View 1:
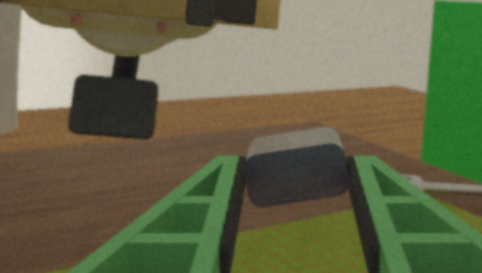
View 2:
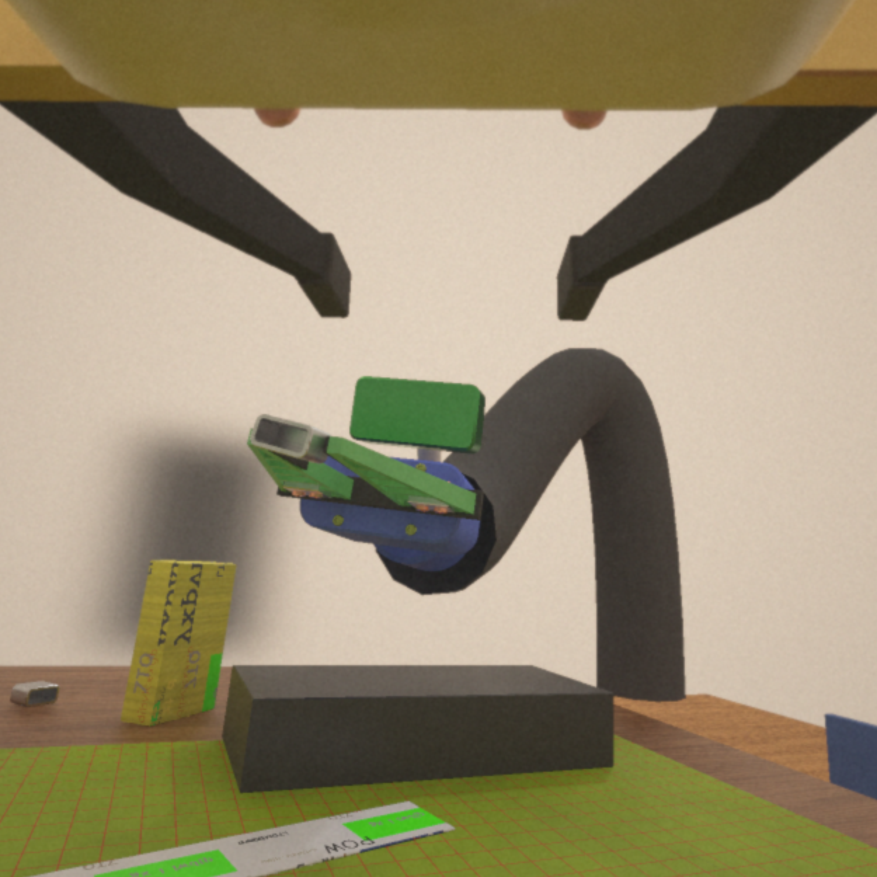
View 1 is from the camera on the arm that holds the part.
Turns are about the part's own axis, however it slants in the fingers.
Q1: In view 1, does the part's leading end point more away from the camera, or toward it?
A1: away

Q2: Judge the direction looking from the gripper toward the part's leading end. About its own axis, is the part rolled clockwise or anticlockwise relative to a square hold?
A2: anticlockwise

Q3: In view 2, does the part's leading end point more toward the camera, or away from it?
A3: toward

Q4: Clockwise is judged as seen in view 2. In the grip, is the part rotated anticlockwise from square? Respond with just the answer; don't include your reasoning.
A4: no

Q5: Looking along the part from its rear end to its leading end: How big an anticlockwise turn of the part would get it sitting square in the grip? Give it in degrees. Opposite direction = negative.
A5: -9

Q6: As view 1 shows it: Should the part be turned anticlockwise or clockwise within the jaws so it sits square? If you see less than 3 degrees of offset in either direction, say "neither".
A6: clockwise
